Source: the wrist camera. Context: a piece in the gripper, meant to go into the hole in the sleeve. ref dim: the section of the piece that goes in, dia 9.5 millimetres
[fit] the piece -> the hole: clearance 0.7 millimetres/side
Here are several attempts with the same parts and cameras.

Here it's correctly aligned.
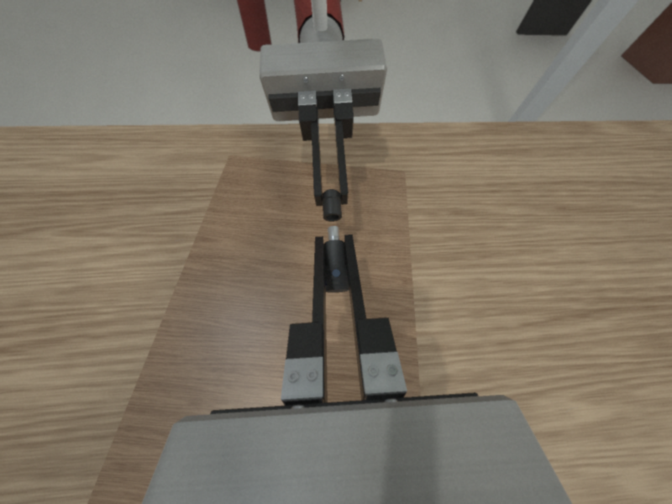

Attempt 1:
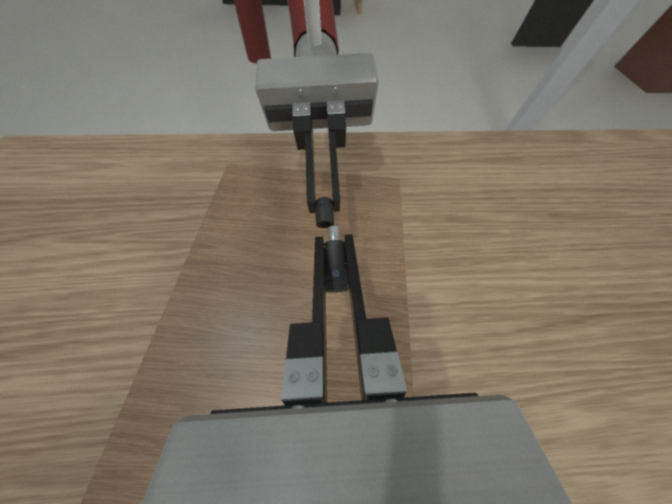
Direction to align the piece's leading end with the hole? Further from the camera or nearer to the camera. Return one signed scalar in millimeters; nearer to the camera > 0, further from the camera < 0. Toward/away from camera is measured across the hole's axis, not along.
-5.7
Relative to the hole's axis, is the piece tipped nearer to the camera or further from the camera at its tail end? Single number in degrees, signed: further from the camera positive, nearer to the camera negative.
3
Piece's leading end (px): [333, 228]
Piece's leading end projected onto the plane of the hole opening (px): [333, 221]
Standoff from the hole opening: 6.2 mm

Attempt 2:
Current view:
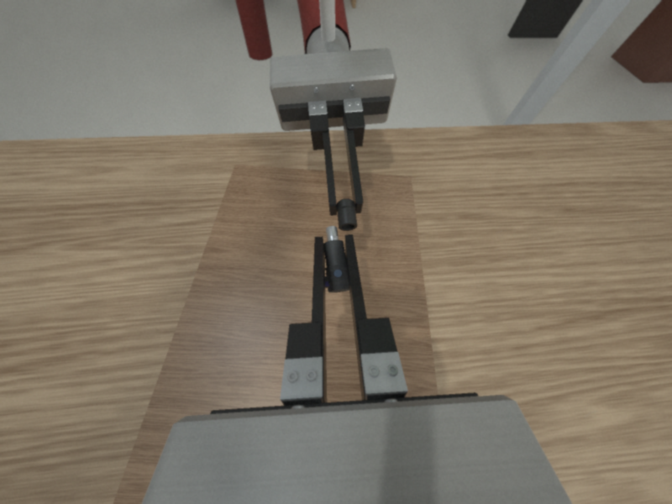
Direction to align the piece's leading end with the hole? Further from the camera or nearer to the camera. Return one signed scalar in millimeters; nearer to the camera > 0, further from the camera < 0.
-2.7
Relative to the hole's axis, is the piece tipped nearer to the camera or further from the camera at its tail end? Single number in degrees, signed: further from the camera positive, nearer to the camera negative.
2
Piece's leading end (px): [331, 228]
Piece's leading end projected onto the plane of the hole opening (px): [331, 227]
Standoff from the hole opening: 0.4 mm

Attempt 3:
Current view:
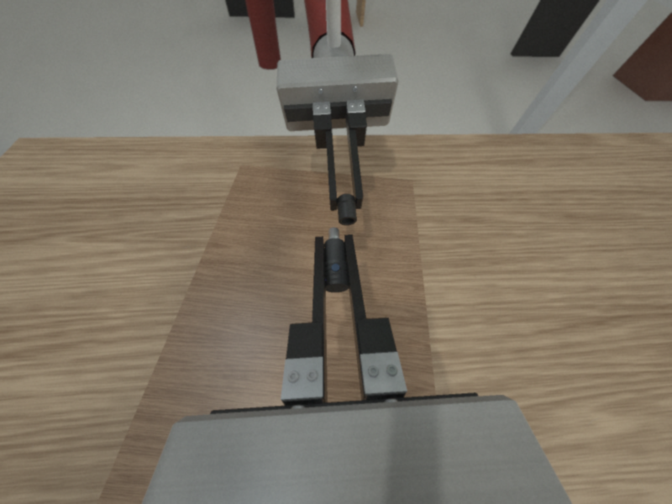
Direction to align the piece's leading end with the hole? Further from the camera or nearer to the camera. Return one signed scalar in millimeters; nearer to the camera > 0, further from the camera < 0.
0.1
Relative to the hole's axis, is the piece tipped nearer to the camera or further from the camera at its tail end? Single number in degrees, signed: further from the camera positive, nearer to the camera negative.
-11
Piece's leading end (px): [333, 230]
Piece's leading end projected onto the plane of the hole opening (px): [333, 222]
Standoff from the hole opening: 7.6 mm

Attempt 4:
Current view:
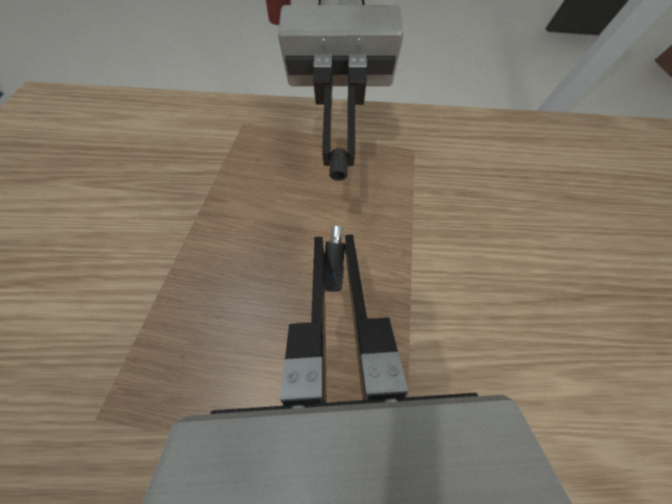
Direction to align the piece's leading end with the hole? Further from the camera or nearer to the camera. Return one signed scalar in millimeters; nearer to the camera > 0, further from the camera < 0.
-3.5
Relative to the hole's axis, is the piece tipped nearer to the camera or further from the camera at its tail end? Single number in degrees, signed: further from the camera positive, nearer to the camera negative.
24
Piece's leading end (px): [337, 226]
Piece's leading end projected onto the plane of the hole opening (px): [338, 173]
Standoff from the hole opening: 48.7 mm

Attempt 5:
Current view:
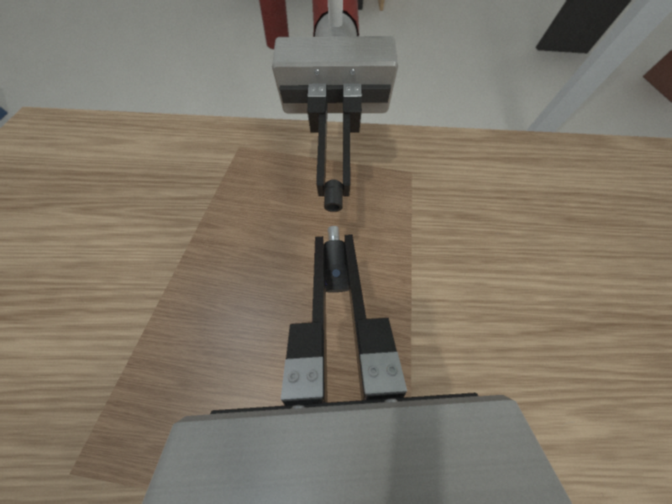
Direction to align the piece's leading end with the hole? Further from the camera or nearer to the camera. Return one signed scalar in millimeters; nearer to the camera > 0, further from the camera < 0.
2.6
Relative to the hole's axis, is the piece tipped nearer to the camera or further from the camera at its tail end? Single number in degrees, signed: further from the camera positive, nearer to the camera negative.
1
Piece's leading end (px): [333, 228]
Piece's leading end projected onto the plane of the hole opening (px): [333, 209]
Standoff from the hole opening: 17.6 mm

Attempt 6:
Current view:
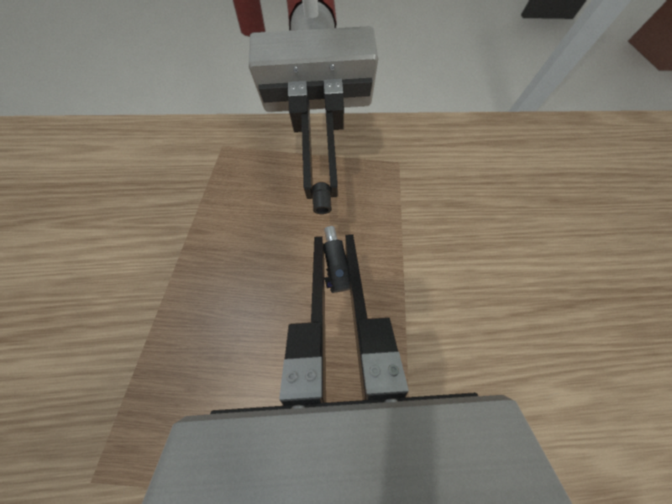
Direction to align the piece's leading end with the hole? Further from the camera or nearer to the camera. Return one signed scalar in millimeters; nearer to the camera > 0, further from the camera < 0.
-1.4
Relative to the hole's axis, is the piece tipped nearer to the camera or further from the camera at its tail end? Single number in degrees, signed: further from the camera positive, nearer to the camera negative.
-1
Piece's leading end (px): [329, 228]
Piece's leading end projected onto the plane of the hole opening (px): [328, 209]
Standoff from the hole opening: 16.8 mm

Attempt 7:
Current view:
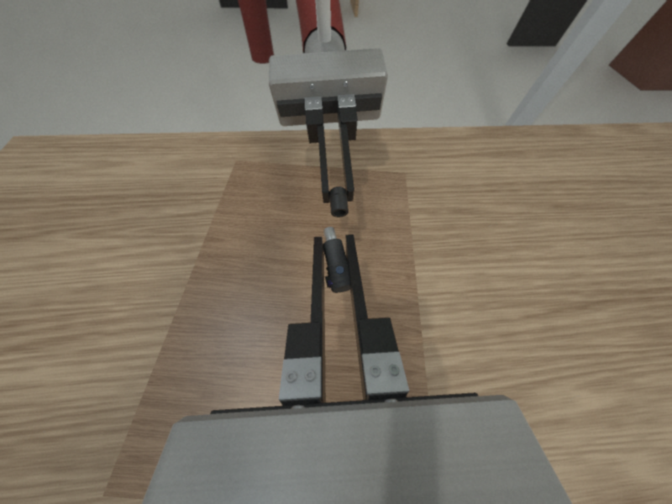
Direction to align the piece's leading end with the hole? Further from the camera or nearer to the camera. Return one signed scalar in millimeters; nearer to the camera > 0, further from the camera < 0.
-6.4
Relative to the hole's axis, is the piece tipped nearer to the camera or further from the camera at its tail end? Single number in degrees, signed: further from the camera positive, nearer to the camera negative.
-5
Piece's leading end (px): [328, 229]
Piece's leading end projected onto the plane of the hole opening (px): [327, 210]
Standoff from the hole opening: 18.1 mm
